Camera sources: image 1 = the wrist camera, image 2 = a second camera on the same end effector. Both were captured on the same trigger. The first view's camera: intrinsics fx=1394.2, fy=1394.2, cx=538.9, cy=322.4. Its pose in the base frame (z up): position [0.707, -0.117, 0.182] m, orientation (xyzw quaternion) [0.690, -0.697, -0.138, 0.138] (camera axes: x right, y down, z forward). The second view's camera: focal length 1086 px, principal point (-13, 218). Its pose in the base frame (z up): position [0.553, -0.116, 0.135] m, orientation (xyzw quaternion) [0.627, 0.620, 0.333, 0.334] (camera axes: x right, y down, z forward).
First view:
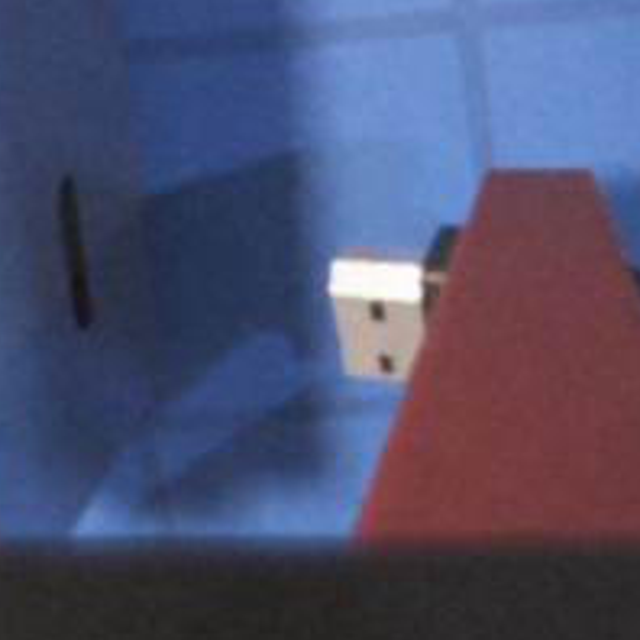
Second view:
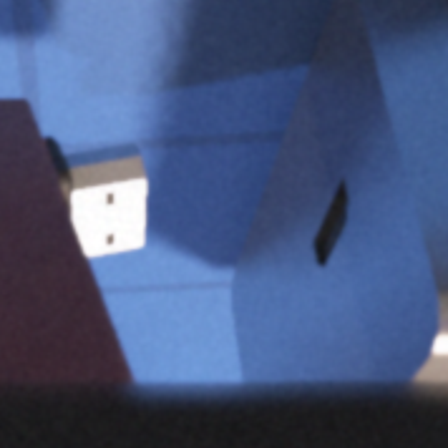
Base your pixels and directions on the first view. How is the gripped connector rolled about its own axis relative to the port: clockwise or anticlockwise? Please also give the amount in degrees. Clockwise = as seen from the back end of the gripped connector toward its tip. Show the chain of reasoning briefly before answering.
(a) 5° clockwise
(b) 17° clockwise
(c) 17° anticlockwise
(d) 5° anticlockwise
Across its tip, its midline runs from (332, 258) to (355, 375)
Matched to the port, that would run from (340, 247) to (348, 387)
So it's rolled about 17° anticlockwise
So: c

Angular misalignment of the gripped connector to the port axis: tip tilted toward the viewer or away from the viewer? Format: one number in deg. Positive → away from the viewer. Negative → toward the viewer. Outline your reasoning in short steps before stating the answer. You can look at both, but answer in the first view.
If it were straight, the gripped connector would be seen about 82° from end-on
It's seen about 71° from end-on
Its back end leans 82 - 71 = 11° toward the viewer, so its tip points away from the viewer
So: 11

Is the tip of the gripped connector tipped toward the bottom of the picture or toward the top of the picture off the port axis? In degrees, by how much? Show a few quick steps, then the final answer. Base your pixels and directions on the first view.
Tip at (344, 319)
10 mm back along its center line: (448, 327)
If it were straight, that would be at (452, 318)
The difference has a component of 8.3 px toward the bottom of the picture
At about 10.87 px/mm, that's 8.3 / 10.87 = 0.8 mm
Its back end leans asin(0.8 / 10) = 5° that way, so its tip points toward the top of the picture
So: up, 5°

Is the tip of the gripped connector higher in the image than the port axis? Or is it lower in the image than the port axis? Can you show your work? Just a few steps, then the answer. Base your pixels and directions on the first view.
Tip at (344, 319), port at (74, 255)
Gap along the axis ≈ 24.3 mm
Pushed straight in, it lands at (82, 320)
Its miss has a component of 64.4 px toward the bottom of the picture
Scale that way ≈ 10.89 px/mm
Offset = 64.4 / 10.89 = 5.9 mm
So: lower

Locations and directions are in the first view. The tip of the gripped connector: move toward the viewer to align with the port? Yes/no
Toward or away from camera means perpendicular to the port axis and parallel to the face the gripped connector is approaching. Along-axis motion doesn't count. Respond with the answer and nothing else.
yes
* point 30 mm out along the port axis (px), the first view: (404, 254)
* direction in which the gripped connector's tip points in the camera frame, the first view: [-0.98, -0.08, 0.19]
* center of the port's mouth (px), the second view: (331, 228)
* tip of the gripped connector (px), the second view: (139, 201)
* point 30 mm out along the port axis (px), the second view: (86, 229)
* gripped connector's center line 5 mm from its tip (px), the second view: (98, 208)
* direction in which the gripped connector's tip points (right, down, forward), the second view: [0.98, -0.18, 0.12]
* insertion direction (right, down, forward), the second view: [1.00, 0.00, 0.00]
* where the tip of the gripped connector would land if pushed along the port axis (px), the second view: (345, 200)

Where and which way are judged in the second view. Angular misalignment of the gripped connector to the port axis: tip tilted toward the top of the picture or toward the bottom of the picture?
up

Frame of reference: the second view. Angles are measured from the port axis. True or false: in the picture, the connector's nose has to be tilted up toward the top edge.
False
